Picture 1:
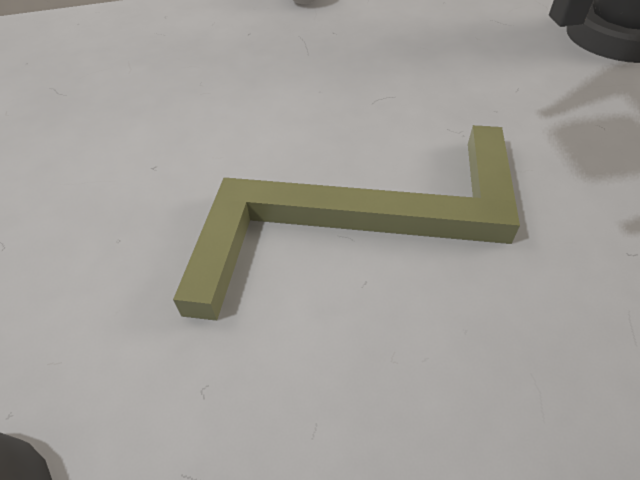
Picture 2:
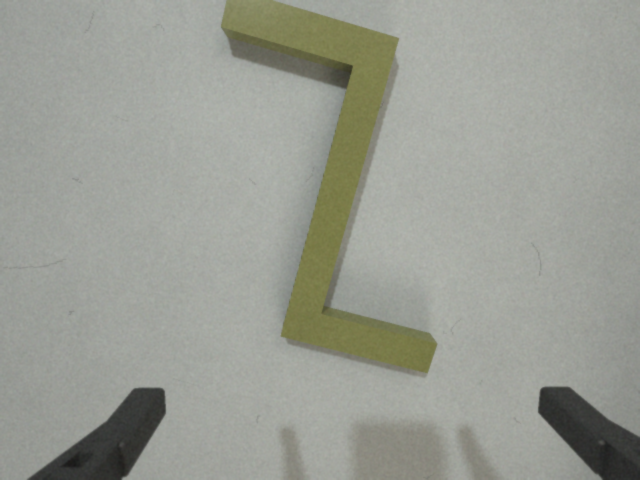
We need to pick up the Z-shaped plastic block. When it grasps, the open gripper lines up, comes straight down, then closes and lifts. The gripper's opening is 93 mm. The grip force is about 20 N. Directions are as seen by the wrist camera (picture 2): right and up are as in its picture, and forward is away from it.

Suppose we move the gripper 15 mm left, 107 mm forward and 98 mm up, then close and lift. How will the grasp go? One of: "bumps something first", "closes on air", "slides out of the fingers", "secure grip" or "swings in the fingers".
secure grip

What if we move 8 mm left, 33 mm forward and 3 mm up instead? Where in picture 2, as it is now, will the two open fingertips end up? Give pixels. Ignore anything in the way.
[178, 350] and [459, 350]

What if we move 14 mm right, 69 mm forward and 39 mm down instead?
[263, 426] and [483, 426]
